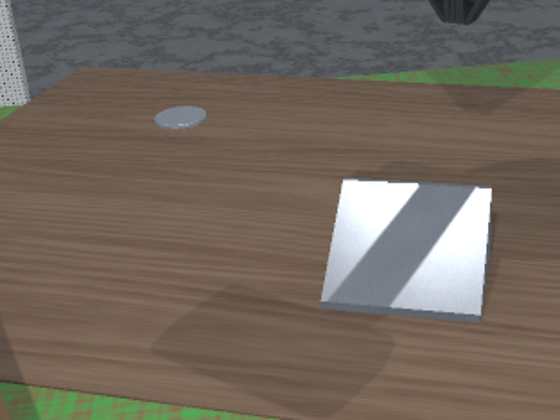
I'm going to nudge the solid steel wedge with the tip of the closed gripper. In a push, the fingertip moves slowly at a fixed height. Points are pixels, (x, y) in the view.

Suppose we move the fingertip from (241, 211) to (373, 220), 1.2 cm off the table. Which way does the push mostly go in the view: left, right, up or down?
right

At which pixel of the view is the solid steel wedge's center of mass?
(411, 248)

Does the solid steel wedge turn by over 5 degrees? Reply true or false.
true
